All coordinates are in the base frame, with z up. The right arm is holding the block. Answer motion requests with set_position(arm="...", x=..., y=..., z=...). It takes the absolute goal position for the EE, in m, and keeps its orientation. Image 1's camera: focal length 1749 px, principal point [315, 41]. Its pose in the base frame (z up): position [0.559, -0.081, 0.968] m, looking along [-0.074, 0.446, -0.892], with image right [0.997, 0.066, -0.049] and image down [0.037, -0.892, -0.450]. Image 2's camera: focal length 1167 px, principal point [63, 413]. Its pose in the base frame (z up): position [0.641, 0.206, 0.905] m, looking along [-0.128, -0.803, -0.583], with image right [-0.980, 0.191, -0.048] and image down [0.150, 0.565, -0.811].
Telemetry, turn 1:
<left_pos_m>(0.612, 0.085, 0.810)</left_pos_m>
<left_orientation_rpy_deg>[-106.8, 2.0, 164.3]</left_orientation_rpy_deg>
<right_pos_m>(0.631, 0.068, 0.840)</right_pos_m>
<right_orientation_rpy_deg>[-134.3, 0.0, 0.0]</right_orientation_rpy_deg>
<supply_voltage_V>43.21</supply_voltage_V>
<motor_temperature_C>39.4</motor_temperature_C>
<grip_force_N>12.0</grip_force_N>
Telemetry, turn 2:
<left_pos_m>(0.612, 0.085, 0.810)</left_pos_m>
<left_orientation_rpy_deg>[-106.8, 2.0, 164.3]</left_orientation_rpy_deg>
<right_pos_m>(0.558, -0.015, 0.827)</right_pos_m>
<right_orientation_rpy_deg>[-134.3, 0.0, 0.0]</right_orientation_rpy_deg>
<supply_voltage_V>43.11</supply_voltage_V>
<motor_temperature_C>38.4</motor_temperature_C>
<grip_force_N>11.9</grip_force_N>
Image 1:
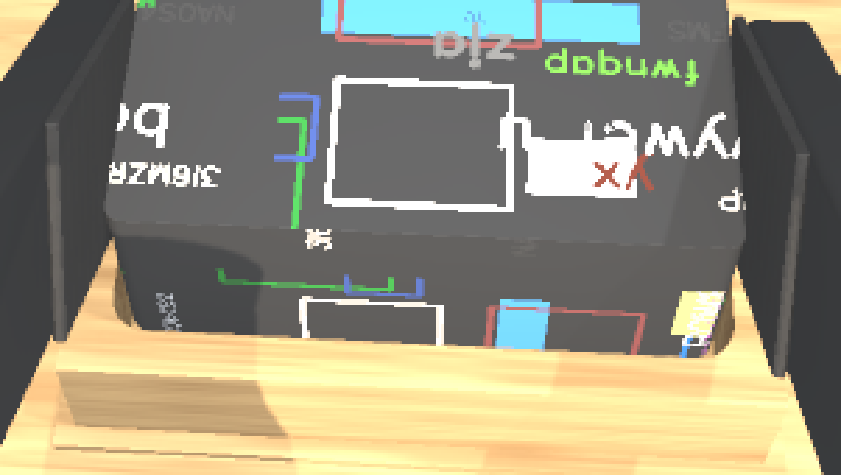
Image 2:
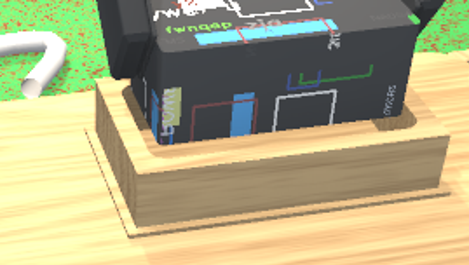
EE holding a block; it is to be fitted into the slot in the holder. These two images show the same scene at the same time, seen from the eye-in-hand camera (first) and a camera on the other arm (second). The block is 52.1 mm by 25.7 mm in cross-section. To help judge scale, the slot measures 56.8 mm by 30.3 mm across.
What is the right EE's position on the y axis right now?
-0.015
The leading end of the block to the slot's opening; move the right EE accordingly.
set_position(arm="right", x=0.558, y=-0.013, z=0.826)
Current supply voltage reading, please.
43.11 V
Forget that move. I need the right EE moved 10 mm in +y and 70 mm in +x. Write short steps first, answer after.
Now at (0.558, -0.015, 0.827)
Move by (0.070, 0.010, 0.000)
x: 0.558 + 0.070 = 0.628
y: -0.015 + 0.010 = -0.005
z: 0.827 + 0.000 = 0.827
=> set_position(arm="right", x=0.628, y=-0.005, z=0.827)
